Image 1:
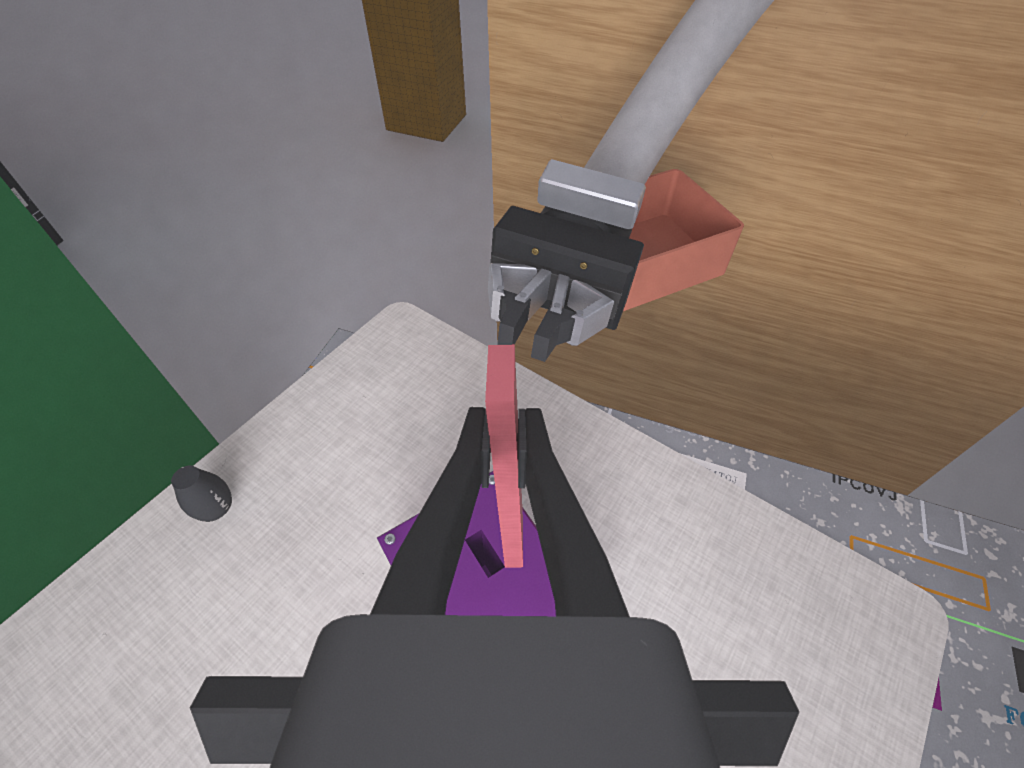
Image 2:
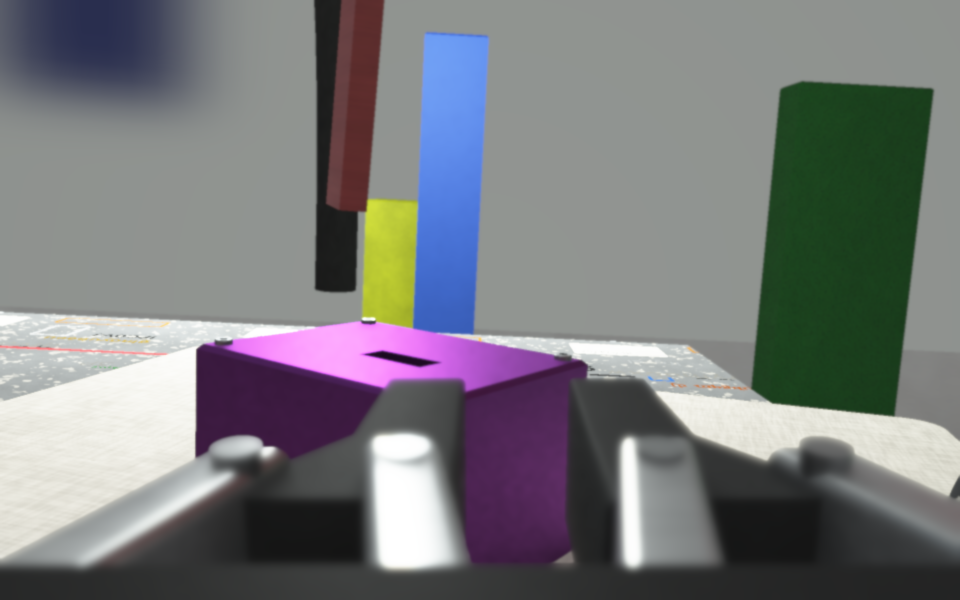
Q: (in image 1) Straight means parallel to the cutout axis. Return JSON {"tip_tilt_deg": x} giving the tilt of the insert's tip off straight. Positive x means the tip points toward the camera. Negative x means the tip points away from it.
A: {"tip_tilt_deg": 3}

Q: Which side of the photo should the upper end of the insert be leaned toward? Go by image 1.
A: The right.

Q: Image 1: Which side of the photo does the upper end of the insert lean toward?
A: The left.

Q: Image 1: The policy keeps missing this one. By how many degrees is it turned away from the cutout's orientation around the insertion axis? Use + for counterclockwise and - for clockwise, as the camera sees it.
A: -34°

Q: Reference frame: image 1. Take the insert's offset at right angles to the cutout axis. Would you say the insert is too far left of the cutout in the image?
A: No

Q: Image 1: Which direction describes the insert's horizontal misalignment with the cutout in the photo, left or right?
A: Right

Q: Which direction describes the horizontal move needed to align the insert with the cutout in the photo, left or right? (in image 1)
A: Left

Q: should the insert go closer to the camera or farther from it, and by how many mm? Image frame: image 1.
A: farther from the camera, 12 mm
